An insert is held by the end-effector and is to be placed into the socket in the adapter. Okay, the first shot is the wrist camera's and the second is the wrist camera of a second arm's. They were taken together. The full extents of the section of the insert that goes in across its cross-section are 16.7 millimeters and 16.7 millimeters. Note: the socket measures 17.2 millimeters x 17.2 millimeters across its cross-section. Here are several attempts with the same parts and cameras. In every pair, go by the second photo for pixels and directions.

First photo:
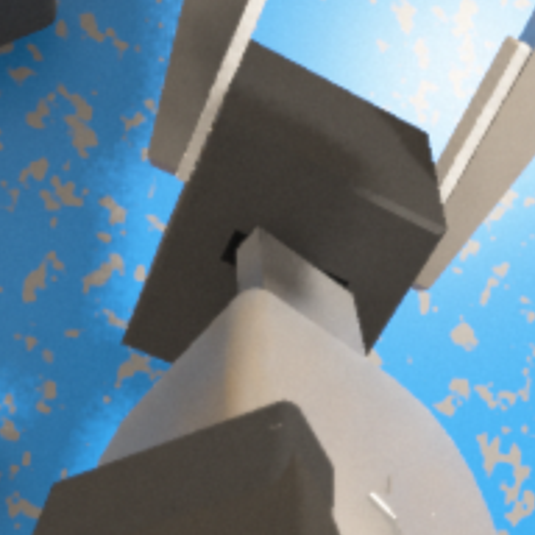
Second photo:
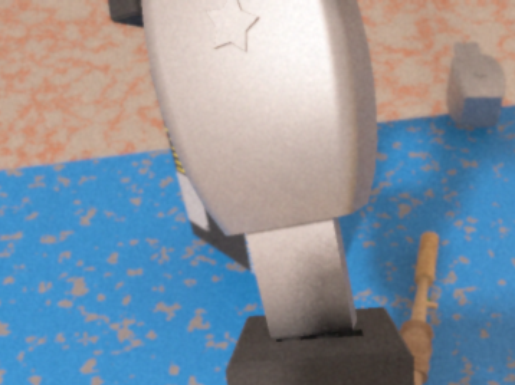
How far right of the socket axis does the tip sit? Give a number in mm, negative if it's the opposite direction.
+1
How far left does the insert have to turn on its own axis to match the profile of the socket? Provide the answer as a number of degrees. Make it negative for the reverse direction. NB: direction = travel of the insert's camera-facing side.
-15
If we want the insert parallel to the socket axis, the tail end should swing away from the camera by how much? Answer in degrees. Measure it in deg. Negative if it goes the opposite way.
0

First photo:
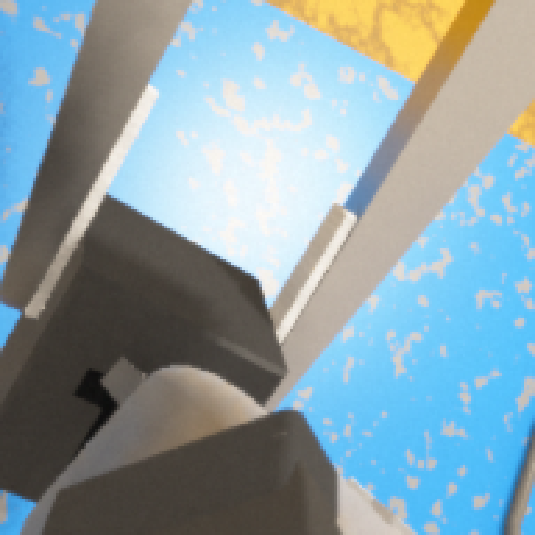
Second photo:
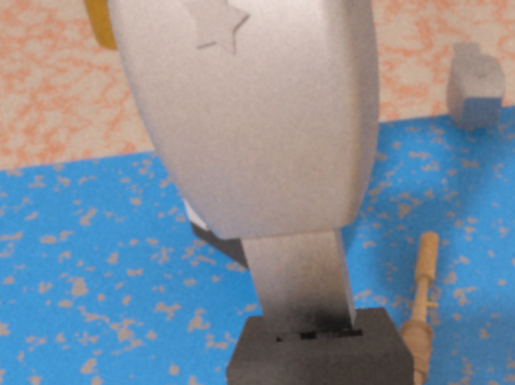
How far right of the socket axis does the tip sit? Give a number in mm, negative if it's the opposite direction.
0
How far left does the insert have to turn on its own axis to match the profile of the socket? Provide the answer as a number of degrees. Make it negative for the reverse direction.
-15
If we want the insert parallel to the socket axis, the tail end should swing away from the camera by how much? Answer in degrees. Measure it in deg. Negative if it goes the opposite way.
+16

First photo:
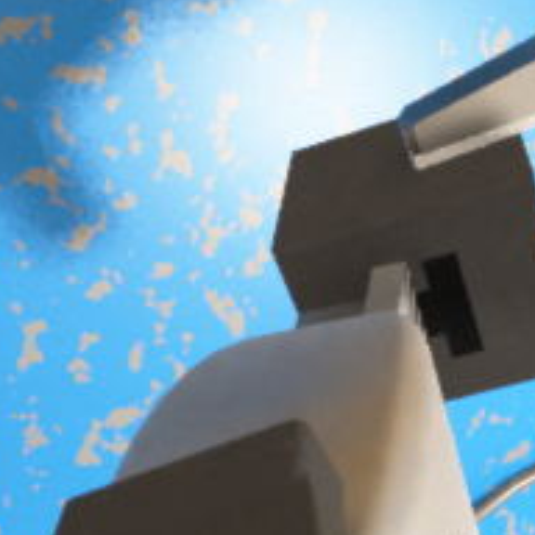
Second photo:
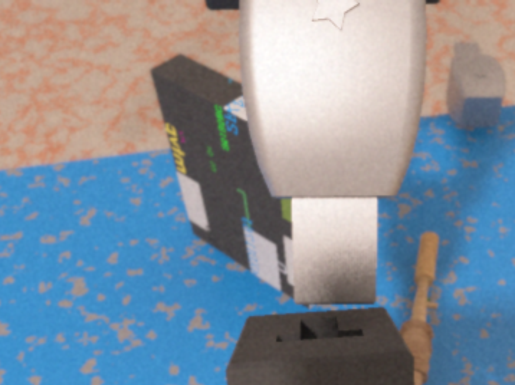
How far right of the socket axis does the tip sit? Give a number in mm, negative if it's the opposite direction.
+4
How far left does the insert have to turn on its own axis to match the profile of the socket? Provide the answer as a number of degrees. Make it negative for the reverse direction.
-2
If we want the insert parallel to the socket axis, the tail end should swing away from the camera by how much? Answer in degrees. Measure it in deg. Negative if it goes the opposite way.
-4

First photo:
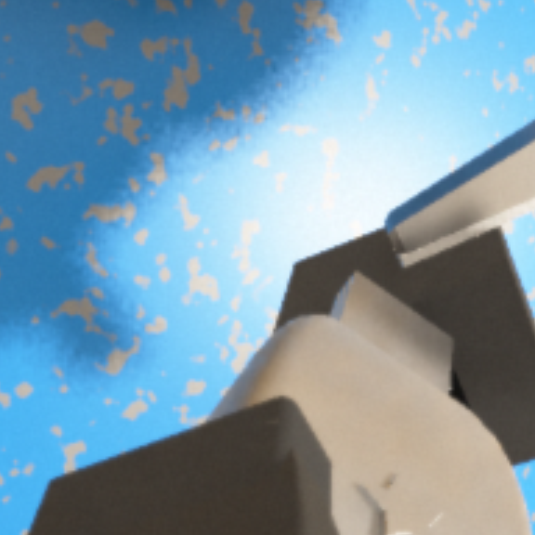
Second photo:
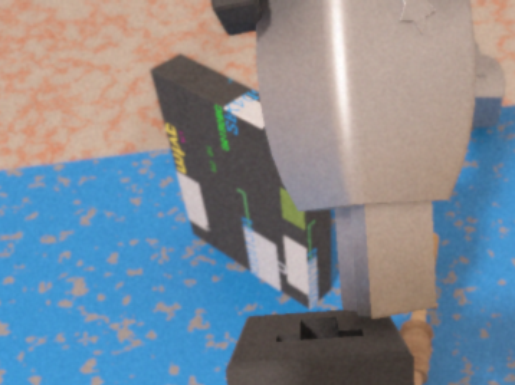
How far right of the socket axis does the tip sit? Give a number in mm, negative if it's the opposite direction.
+13
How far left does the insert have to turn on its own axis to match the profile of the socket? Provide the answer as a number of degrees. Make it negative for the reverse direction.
+32
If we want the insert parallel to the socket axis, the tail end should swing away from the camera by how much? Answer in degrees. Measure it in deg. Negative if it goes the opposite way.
-5

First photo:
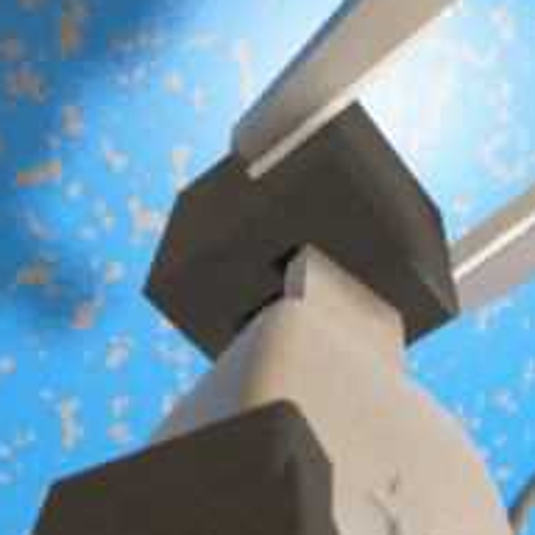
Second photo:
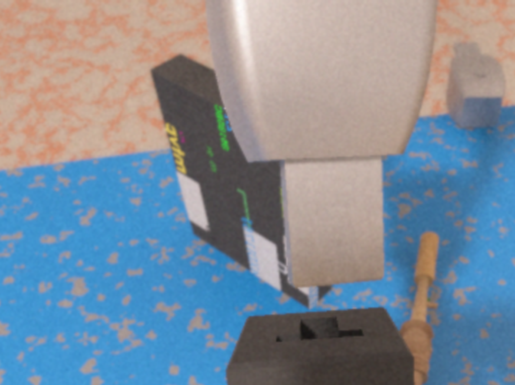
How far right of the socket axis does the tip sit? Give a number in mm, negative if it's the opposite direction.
+2
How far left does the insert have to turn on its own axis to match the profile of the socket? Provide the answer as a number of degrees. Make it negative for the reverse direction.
+12
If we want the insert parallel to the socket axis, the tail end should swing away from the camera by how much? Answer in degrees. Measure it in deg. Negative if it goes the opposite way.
+1

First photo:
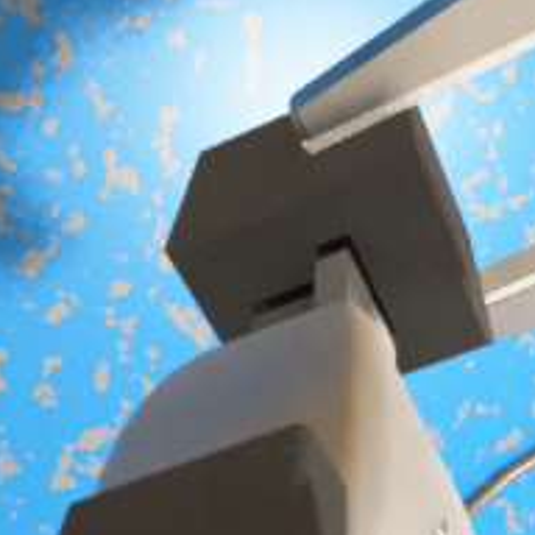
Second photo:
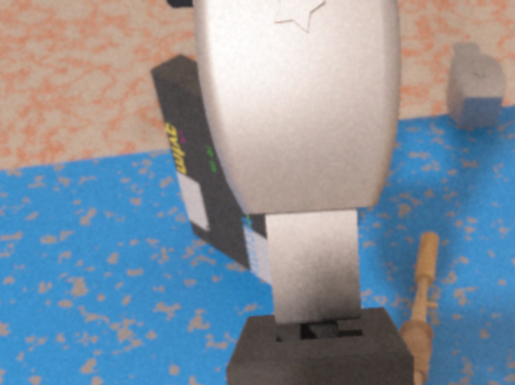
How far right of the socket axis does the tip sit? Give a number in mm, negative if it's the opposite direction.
0
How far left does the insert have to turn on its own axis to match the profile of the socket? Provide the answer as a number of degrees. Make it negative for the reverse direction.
0
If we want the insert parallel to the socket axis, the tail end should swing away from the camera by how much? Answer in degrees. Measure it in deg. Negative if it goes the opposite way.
0
